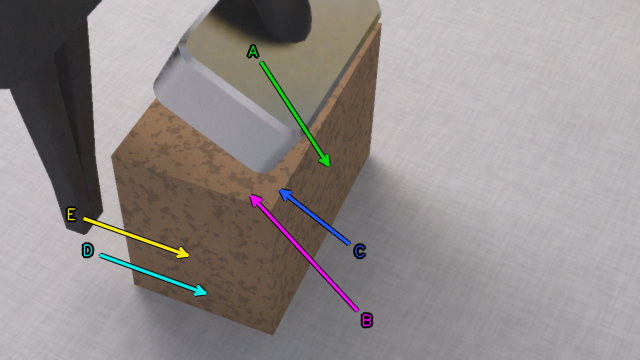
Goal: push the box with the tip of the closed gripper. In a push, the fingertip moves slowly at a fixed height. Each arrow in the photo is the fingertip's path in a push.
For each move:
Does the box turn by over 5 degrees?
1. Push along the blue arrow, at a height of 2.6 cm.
No
